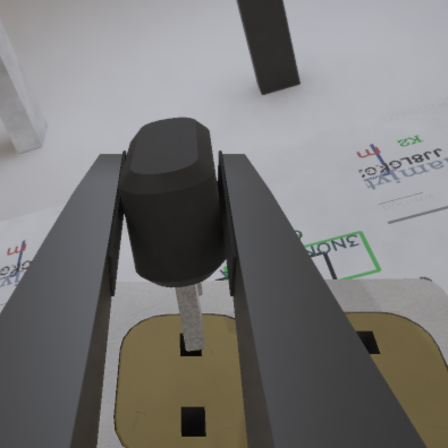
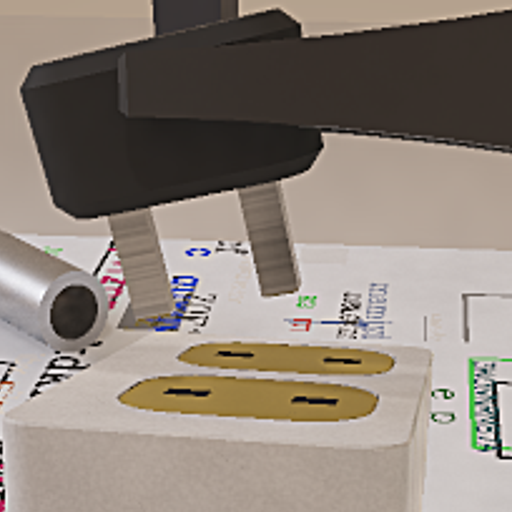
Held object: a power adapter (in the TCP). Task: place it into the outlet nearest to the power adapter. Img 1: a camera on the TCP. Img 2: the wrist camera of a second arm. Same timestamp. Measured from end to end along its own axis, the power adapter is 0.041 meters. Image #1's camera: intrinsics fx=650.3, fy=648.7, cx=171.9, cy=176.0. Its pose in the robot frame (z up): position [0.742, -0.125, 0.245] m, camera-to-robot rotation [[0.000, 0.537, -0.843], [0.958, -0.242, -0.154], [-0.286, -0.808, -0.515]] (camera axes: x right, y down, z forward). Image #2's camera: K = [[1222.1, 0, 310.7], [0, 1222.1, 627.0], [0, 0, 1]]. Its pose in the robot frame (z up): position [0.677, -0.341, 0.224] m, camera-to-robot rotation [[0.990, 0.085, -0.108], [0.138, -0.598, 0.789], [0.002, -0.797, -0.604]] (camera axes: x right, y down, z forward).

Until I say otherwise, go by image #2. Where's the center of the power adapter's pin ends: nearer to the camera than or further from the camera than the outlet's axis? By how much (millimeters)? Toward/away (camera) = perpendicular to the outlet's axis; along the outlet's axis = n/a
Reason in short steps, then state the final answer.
Image #2: leading end at (219, 304), outlet at (251, 396)
Image #1: leading end at (195, 315), outlet at (191, 380)
Let g be the gap along the axis, d the offset away from image #2's camera, and s the offset to the right in image #2
s ≈ -5.7 mm
In image #2 it looks 14.9 mm out along the axis: 0.98 g + 0.19 d = 14.9
In image #1 it looks 0.7 mm across the axis (right is positive): 0.98 d + 0.21 s = 0.7
Solving: g = 14.8 mm, d = 1.9 mm
Answer: 1.9 mm further
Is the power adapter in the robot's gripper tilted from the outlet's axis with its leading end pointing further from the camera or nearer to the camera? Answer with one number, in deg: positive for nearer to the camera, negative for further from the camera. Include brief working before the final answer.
If it were straight, the power adapter would be seen about 83° from end-on
It's seen about 78° from end-on
Its back end leans 83 - 78 = 5° nearer to the camera, so its leading end points further from the camera
Answer: -5
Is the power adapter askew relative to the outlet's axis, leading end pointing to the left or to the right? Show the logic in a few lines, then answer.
Leading end at (219, 304)
30 mm back along its center line: (172, 115)
If it were straight, that would be at (221, 110)
The difference has a component of 48.1 px to the left
At about 6.4 px/mm, that's 48.1 / 6.4 = 7.5 mm
Its back end leans asin(7.5 / 30) = 14° that way, so its leading end points to the right
Answer: Right
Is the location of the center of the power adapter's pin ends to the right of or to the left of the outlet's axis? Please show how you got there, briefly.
Leading end at (219, 304), outlet at (251, 396)
Gap along the axis ≈ 14.8 mm
Pushed straight in, it lands at (217, 393)
Its miss has a component of 33.2 px to the left
Scale that way ≈ 5.86 px/mm
Offset = 33.2 / 5.86 = 5.7 mm
Answer: Left
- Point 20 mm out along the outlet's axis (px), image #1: (192, 317)
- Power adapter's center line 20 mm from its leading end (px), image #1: (181, 235)
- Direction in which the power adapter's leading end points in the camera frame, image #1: [0.16, 0.93, 0.32]
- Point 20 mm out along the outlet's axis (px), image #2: (253, 275)
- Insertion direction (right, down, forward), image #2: [-0.04, 0.93, 0.37]
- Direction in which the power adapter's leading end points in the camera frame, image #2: [0.21, 0.86, 0.46]
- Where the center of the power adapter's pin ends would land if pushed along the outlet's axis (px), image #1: (194, 360)
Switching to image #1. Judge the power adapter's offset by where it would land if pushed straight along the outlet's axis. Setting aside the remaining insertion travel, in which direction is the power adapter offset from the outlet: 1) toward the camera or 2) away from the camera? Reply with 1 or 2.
2
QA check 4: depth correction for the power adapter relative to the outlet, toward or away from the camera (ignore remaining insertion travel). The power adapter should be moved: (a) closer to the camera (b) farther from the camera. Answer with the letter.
a
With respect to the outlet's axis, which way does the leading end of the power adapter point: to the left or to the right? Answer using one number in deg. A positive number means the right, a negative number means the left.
+9
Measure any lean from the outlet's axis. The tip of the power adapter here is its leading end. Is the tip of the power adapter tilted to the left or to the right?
The tip is tilted to the right.
